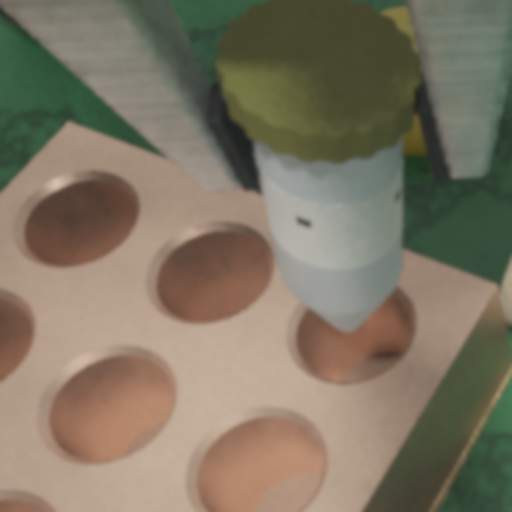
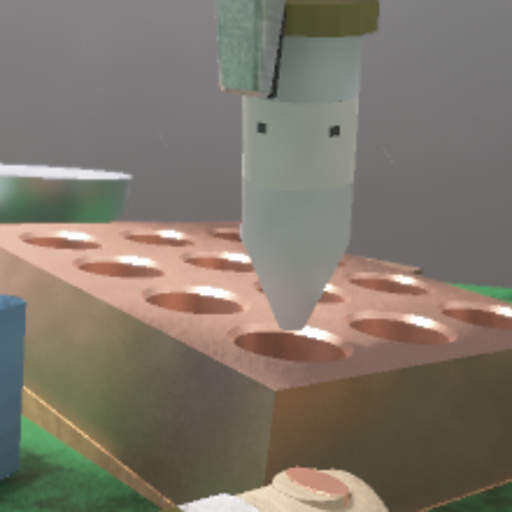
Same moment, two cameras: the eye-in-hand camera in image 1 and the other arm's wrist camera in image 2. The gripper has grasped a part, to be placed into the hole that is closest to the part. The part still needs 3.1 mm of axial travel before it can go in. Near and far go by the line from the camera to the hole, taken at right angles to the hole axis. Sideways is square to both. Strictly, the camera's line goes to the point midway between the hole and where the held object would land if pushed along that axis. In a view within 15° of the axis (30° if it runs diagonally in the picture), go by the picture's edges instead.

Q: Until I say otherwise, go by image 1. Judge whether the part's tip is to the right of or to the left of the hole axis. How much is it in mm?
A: Left, 0.3 mm
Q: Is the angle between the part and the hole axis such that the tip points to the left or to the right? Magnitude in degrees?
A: Left, 10.5 degrees
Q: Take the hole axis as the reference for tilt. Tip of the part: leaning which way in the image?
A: Left
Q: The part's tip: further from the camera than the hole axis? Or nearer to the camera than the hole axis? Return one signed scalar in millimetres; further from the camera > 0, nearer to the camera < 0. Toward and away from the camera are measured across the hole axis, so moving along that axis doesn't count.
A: -0.1
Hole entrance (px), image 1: (351, 327)
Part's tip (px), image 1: (346, 320)
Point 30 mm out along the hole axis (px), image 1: (305, 231)
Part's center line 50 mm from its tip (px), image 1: (328, 136)
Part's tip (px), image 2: (291, 326)
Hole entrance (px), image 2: (290, 341)
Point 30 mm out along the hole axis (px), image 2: (308, 193)
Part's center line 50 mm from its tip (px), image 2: (301, 77)
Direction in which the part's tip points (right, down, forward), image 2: [-0.02, 0.95, 0.32]
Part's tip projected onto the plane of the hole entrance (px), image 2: (289, 340)
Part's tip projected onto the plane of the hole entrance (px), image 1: (350, 328)
